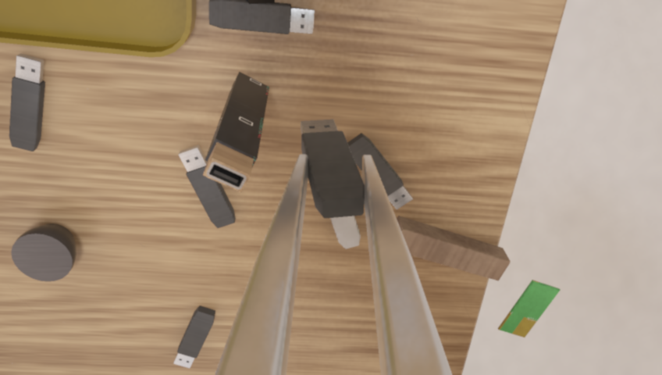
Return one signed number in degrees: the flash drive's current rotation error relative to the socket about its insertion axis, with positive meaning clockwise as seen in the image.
-29
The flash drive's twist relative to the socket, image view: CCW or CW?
CCW
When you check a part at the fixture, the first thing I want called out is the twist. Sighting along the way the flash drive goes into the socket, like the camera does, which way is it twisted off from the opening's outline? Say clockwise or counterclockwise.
counterclockwise
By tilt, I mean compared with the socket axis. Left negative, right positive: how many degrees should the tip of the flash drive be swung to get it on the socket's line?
7°
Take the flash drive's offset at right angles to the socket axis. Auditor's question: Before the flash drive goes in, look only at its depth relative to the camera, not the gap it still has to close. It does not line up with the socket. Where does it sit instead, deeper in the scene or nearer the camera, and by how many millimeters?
Nearer the camera, 26 mm
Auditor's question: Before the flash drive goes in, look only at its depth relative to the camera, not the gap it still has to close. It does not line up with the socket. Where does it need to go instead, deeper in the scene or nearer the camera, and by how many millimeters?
Deeper in the scene, 26 mm
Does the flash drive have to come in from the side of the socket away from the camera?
No
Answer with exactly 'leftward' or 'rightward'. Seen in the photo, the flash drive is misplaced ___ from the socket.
rightward
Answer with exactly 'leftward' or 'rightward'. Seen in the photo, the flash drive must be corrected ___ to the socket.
leftward
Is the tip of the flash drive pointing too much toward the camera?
Yes
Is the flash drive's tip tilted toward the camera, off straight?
Yes.
